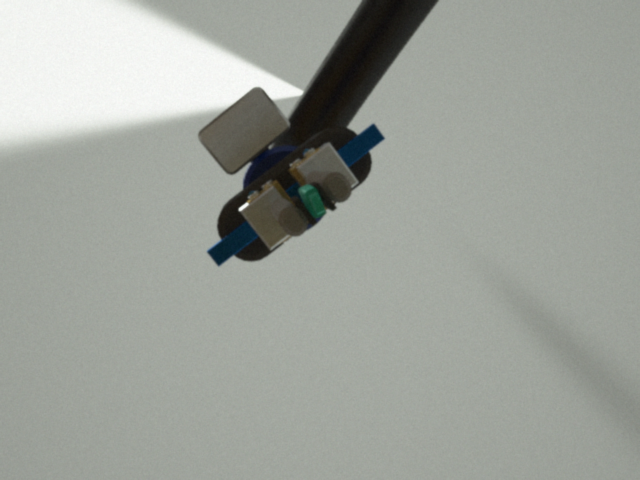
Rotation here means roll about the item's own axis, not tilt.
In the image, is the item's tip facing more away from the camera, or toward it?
toward
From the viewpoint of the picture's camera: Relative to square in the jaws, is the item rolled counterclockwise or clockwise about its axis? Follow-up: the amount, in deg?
clockwise, 14°
